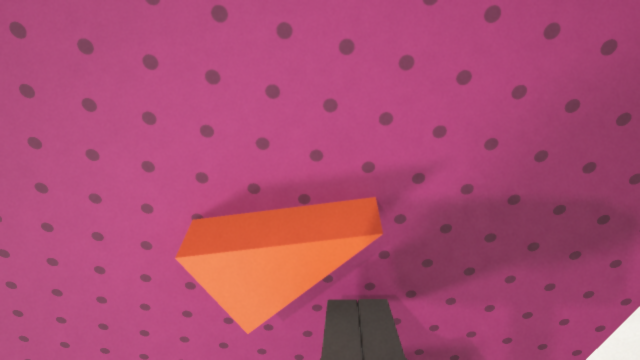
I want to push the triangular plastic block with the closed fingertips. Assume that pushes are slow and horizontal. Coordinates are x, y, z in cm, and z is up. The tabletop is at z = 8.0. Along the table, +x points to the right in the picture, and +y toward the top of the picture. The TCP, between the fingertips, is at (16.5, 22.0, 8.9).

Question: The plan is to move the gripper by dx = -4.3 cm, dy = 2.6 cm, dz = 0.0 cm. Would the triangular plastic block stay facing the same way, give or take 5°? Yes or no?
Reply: No

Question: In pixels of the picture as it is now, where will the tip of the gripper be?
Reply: (216, 259)

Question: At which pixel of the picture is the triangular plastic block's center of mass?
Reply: (269, 258)

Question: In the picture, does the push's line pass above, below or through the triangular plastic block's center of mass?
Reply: Below it
